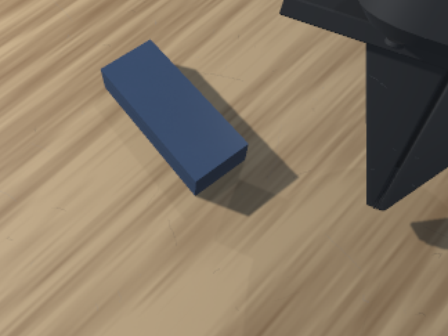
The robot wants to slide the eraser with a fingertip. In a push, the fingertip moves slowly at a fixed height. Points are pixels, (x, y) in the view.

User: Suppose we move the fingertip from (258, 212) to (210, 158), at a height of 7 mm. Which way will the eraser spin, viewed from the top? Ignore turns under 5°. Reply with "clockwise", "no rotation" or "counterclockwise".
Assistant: no rotation
